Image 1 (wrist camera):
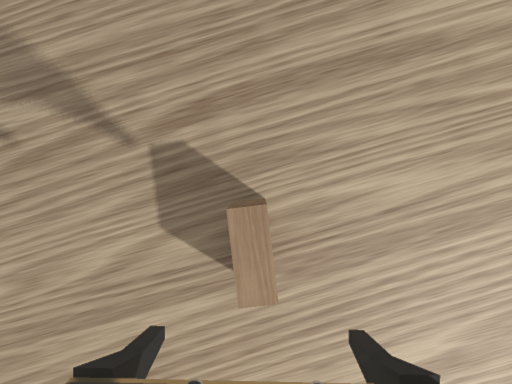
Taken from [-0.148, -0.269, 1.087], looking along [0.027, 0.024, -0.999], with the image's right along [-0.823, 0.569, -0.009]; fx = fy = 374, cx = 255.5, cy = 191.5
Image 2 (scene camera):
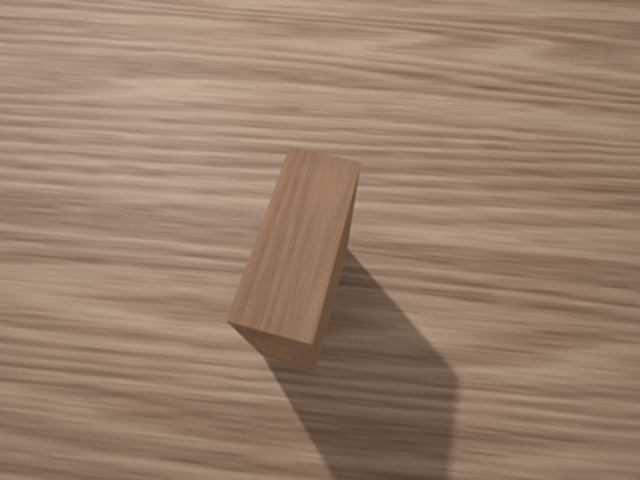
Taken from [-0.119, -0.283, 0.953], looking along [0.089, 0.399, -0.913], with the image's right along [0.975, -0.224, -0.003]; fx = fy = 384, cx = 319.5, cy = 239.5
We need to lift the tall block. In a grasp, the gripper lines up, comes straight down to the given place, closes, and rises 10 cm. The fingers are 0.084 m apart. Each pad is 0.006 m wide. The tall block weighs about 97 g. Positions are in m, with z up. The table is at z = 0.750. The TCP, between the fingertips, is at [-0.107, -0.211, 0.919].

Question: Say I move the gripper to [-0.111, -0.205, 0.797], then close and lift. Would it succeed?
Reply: Yes.
